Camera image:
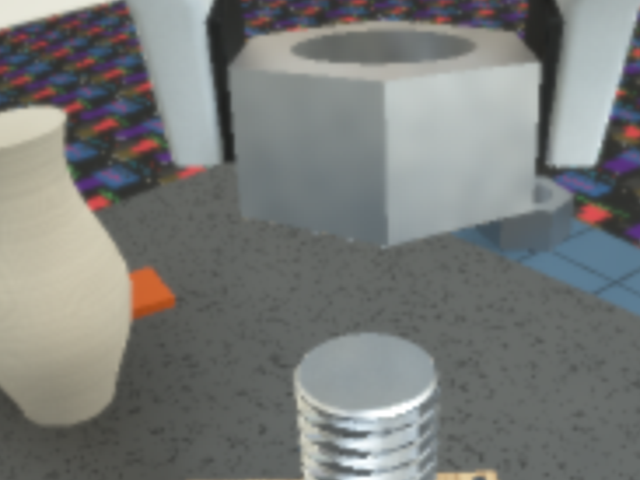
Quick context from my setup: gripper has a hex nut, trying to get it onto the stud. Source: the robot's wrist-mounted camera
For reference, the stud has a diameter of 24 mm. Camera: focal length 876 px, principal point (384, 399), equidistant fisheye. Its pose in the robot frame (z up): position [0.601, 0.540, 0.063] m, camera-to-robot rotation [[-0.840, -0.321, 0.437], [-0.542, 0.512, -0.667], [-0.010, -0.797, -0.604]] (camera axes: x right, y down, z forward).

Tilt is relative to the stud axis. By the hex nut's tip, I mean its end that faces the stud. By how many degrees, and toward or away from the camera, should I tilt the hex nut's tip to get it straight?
3.4 degrees, away from the camera.
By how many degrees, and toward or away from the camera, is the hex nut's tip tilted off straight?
3.4 degrees, toward the camera.
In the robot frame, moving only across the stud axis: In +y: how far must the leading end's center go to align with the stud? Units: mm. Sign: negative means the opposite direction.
3.1
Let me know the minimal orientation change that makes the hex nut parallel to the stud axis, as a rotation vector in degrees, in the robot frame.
[-3, -2, 0]
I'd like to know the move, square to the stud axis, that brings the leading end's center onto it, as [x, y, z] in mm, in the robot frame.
[2.1, 3.1, 0.0]
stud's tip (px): (366, 370)
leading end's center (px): (386, 185)
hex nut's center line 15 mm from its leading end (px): (384, 83)
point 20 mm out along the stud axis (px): (363, 259)
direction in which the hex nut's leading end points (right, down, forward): [0.02, 0.83, 0.56]
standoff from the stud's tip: 31.1 mm
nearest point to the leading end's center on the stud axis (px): (361, 190)
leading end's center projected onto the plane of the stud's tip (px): (388, 364)
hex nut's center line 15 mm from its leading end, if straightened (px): (385, 85)
